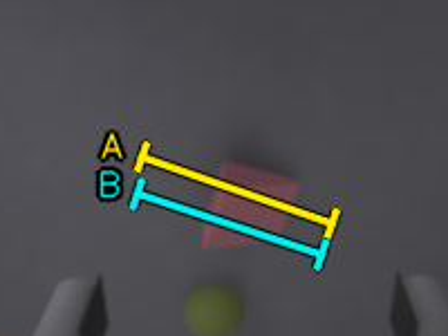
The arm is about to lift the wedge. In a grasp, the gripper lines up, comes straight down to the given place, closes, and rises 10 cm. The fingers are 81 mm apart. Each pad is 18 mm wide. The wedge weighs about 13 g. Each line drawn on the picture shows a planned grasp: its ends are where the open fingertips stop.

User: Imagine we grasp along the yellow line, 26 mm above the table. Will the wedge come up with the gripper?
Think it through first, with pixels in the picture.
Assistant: Open fingertips: [142, 157] and [332, 223]
Way in: clear.
Between the pads: nothing. They close 5 mm short of it.
Answer: No
